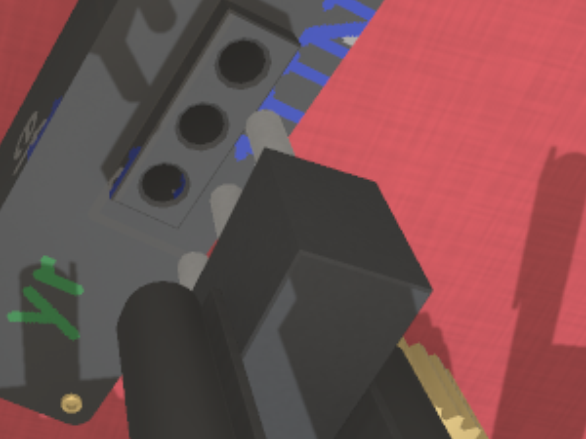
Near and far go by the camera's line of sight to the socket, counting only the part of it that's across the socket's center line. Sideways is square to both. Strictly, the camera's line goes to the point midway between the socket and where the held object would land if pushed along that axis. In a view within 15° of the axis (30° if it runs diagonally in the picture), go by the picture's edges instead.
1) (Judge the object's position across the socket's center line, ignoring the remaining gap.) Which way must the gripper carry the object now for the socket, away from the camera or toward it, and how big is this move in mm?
Toward the camera, 0.9 mm.
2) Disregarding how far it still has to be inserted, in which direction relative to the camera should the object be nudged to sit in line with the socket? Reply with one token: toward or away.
toward
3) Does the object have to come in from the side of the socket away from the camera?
Yes
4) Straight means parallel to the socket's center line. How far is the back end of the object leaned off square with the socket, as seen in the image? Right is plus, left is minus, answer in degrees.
-2.9°
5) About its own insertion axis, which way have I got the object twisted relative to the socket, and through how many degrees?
Counterclockwise, through 8.8 degrees.
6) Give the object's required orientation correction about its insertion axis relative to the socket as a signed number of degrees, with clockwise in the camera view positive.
8.8°
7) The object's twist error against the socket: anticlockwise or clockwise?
The twist error is anticlockwise.
